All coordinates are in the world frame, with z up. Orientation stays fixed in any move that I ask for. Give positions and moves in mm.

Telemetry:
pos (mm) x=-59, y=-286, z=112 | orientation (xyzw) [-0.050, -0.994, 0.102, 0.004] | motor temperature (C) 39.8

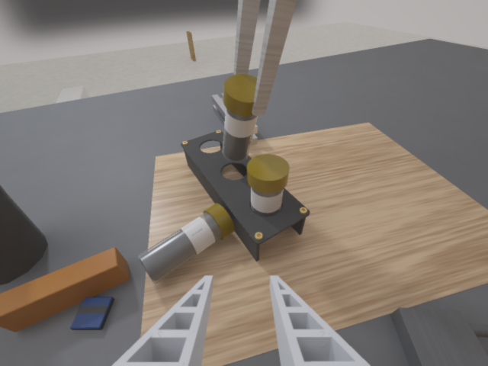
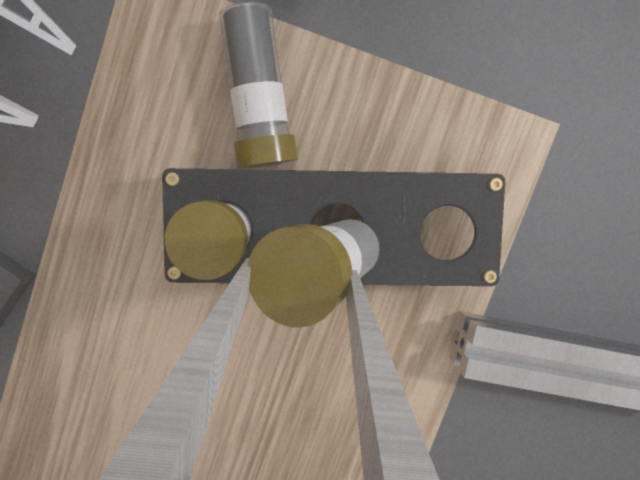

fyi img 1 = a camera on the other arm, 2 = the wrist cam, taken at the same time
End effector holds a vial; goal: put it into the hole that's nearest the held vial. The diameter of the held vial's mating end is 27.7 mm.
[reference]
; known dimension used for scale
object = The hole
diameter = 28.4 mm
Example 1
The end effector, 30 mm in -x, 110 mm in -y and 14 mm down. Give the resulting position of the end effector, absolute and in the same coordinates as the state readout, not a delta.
x=-89, y=-396, z=98
